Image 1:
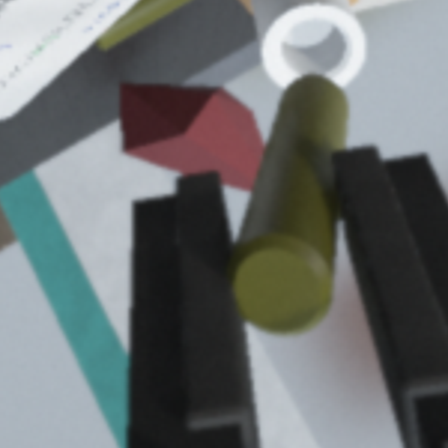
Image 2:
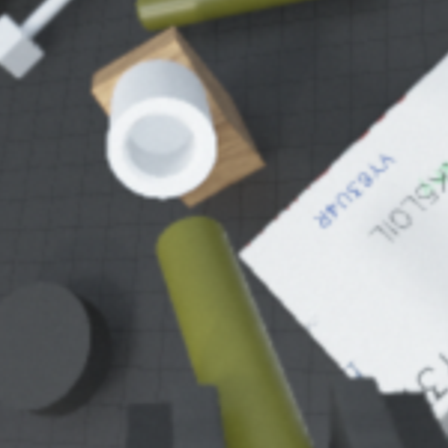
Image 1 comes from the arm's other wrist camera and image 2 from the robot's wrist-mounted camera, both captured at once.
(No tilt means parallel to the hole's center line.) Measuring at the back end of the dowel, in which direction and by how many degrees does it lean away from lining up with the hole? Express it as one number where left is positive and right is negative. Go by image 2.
-10.3°

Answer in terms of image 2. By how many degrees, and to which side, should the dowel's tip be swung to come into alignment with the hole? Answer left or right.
10.3 degrees, right

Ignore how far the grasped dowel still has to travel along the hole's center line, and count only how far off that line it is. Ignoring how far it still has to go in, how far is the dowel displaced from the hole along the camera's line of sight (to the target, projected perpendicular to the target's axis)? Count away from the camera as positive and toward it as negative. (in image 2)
+5.8 mm

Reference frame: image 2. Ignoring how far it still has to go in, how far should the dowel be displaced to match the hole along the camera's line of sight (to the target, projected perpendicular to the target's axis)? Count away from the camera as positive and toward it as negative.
-5.8 mm

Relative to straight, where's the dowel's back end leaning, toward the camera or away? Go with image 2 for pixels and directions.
It's leaning away from the camera.

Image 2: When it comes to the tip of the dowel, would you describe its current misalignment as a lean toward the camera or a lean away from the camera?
Toward

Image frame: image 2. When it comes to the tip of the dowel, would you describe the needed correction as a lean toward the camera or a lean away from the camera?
Away

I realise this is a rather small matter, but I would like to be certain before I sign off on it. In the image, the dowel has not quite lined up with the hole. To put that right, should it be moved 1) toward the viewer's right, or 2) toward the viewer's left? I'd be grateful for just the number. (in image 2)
2

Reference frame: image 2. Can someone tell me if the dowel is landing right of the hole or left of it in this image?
It's landing right of it.

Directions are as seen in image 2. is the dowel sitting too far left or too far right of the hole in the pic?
too far right
